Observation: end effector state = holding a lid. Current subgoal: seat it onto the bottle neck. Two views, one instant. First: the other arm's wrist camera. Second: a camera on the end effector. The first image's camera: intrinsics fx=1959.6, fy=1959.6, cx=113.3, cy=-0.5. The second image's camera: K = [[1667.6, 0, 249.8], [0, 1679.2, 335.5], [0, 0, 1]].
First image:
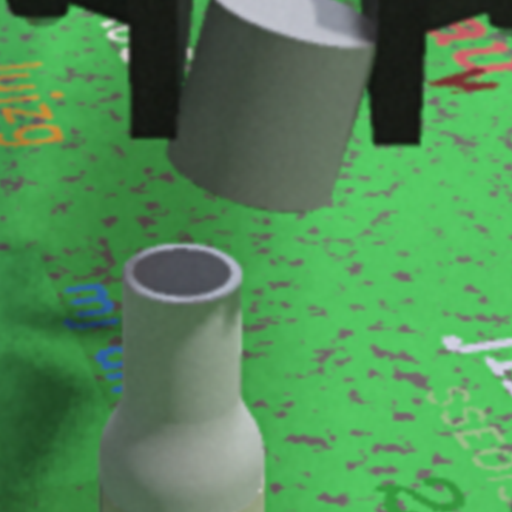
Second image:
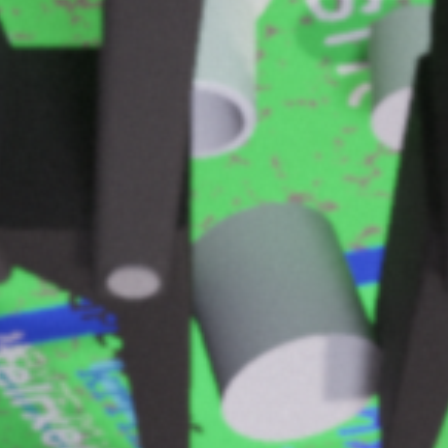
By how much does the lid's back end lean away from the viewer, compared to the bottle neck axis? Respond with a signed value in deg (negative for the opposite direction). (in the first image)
+5
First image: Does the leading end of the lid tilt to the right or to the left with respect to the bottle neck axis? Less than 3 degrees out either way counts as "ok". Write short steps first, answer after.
Leading end at (247, 174)
10 mm back along its center line: (272, 93)
If it were straight, that would be at (249, 92)
The difference has a component of 23.3 px to the right
At about 9.12 px/mm, that's 23.3 / 9.12 = 2.6 mm
Its back end leans asin(2.6 / 10) = 15° that way, so its leading end points to the left
Final answer: Left
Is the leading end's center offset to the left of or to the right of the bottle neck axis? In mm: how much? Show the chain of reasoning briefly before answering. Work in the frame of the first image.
Leading end at (247, 174), bottle neck at (182, 271)
Gap along the axis ≈ 15.7 mm
Pushed straight on, it lands at (245, 297)
Its miss has a component of 63.8 px to the right
Scale that way ≈ 8.63 px/mm
Offset = 63.8 / 8.63 = 7.4 mm
Final answer: Right, 7.4 mm
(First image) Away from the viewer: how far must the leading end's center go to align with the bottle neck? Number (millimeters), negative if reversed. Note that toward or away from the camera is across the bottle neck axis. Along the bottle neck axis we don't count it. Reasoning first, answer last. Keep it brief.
The first image: leading end at (247, 174), bottle neck at (182, 271)
The second image: leading end at (259, 256), bottle neck at (197, 121)
Let g be the gap along the axis, d the offset away from the first image's camera, and s the offset to the right in the first image
s ≈ 7.4 mm
In the first image it looks 10.8 mm out along the axis: 0.87 g + 0.49 d - 0.01 s = 10.8
In the second image it looks 15.5 mm out along the axis: 0.77 g - 0.63 d - 0.03 s = 15.5
Solving: g = 15.7 mm, d = -5.7 mm
Final answer: +5.7
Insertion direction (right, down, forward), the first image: [0.01, 0.93, 0.37]
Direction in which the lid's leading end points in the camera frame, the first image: [-0.25, 0.92, 0.30]
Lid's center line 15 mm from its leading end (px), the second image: (294, 355)
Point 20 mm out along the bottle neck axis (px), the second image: (195, 259)
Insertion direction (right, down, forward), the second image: [0.00, -0.85, 0.53]
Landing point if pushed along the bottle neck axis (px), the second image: (258, 151)
